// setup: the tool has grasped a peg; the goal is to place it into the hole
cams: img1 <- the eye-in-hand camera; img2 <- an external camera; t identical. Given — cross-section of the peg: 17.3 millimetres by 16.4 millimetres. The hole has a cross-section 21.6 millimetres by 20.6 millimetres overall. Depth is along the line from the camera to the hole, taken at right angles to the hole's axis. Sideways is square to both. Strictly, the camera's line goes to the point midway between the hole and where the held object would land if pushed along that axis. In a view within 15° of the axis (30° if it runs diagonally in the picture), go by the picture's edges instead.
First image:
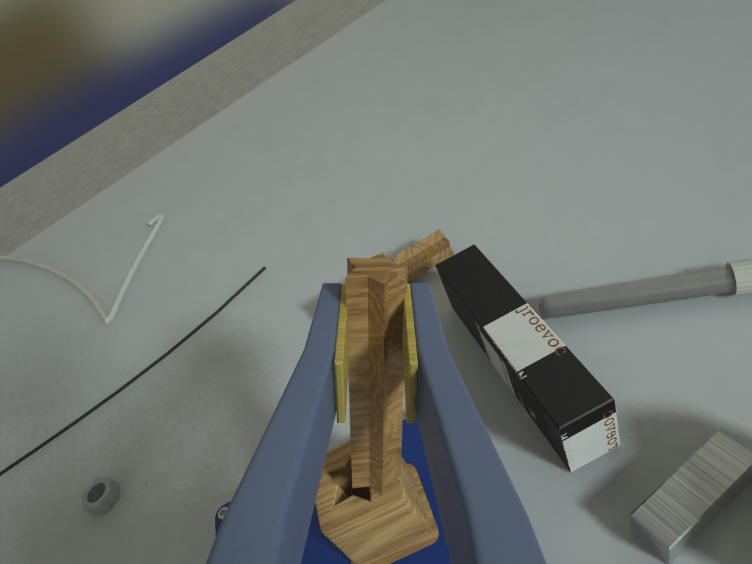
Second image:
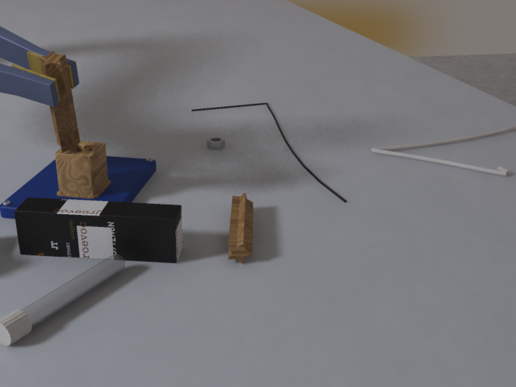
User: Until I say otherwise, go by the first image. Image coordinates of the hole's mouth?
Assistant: (353, 477)
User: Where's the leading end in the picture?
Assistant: (374, 475)
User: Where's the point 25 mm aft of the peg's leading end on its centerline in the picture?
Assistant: (374, 422)
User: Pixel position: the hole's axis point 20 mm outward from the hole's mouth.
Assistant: (330, 449)
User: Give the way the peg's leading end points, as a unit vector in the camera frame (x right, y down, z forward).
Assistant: [0.00, 0.86, 0.51]
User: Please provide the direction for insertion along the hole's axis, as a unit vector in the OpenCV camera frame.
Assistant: [0.35, 0.68, 0.64]
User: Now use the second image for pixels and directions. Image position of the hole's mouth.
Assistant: (80, 147)
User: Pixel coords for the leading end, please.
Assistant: (69, 145)
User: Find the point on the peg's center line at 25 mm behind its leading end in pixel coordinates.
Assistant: (64, 121)
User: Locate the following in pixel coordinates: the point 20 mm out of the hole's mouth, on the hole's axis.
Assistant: (78, 123)
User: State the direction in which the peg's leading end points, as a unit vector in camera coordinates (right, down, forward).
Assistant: [-0.08, 0.67, 0.74]
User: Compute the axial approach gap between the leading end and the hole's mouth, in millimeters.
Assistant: 4.1
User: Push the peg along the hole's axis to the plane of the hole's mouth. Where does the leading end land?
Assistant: (69, 150)
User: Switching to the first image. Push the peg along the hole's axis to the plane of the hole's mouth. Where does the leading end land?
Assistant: (378, 481)
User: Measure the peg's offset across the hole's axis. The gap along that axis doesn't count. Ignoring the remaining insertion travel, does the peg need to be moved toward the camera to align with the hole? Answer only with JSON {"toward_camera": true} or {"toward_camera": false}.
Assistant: {"toward_camera": false}
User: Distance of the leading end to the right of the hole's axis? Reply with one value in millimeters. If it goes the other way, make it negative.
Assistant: 5.8
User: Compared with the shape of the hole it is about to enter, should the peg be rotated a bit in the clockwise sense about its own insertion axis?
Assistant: No
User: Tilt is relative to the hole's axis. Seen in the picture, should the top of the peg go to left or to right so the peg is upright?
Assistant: left
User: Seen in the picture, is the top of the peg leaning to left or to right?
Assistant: right
